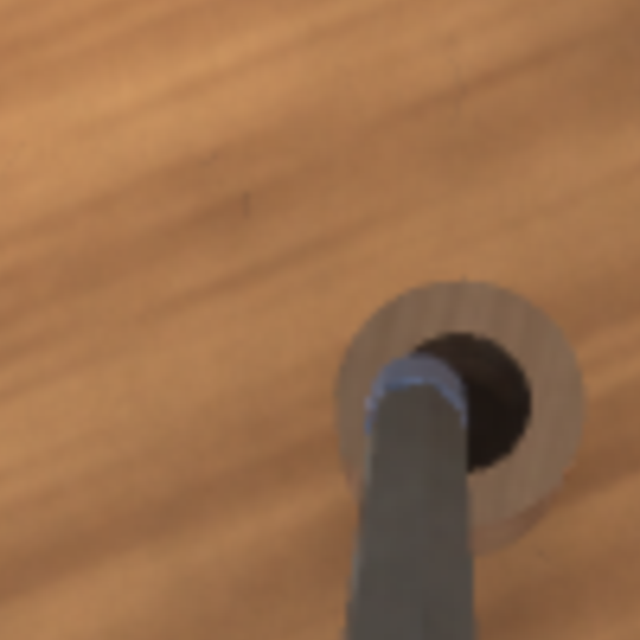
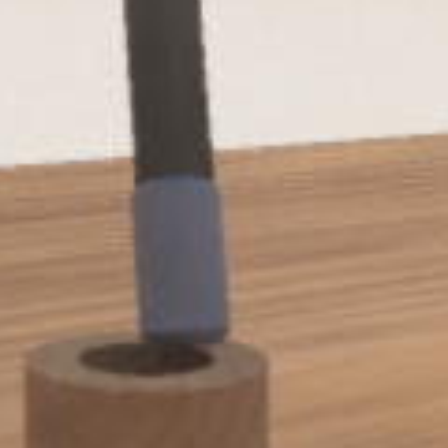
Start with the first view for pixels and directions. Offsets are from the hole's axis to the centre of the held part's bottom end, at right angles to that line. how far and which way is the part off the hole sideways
3.6 mm left
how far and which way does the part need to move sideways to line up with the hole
3.6 mm right
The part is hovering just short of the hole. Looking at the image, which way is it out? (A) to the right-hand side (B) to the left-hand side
B
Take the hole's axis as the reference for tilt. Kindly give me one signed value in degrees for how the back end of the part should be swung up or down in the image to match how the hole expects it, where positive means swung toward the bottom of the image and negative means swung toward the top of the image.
-17°
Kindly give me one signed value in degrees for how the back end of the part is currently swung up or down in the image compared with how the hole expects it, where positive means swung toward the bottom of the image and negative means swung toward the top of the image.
+17°
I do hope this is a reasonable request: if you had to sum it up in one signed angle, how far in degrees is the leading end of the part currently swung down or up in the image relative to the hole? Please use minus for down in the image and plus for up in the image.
+17°
